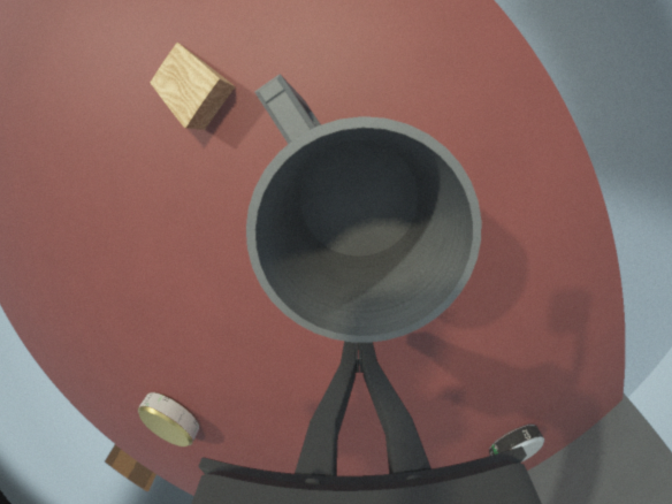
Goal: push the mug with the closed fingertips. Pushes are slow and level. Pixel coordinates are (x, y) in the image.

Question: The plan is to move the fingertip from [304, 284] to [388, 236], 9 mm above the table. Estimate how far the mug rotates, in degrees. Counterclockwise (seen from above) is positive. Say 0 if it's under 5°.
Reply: 44
